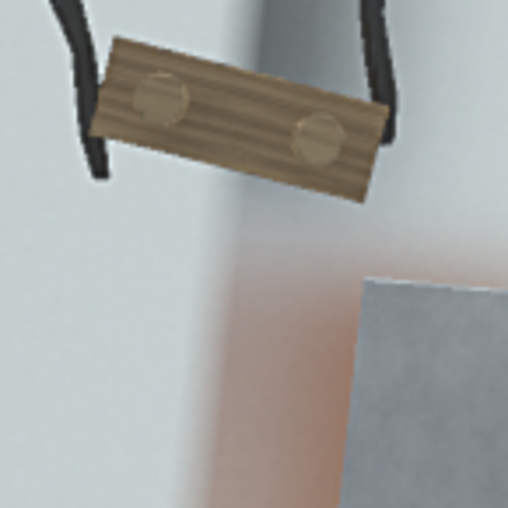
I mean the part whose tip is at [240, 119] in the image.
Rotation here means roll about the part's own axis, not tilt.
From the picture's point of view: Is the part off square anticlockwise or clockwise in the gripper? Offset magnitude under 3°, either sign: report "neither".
clockwise
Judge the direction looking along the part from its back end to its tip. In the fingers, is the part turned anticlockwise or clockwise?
anticlockwise
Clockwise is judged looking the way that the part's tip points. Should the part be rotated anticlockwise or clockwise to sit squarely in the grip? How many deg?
clockwise, 21°
